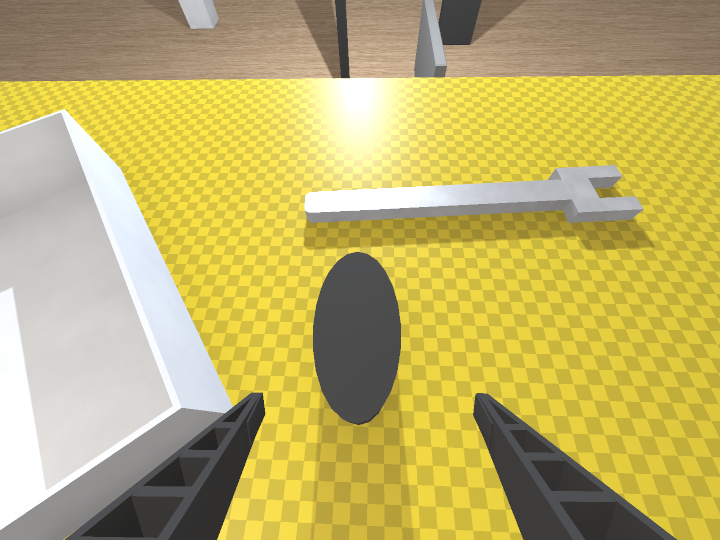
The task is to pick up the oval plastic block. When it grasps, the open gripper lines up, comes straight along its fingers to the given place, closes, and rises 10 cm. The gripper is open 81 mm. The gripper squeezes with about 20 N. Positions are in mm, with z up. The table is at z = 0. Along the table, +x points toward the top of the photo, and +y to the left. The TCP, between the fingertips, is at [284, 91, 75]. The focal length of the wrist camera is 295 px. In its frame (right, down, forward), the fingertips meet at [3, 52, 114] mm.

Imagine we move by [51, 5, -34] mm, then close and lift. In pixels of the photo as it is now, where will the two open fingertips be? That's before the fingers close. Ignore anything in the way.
[287, 311] and [428, 311]

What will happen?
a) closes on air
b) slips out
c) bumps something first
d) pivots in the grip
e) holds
e

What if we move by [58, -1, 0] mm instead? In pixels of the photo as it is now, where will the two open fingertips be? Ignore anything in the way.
[285, 272] and [454, 270]

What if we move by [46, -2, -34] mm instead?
[298, 319] and [442, 319]

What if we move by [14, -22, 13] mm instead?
[318, 359] and [539, 359]

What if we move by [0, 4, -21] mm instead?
[270, 407] and [451, 408]

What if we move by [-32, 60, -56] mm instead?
[171, 482] and [330, 484]

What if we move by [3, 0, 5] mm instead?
[260, 394] and [477, 395]

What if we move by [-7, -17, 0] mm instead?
[306, 422] and [524, 423]
